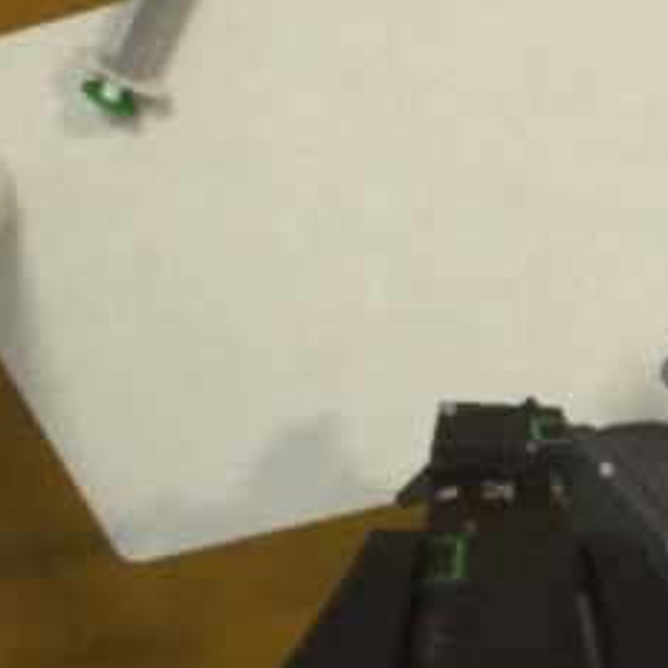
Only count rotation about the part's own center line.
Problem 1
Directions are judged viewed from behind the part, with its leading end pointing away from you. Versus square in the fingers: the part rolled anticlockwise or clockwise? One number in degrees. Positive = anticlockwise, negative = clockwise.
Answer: -3
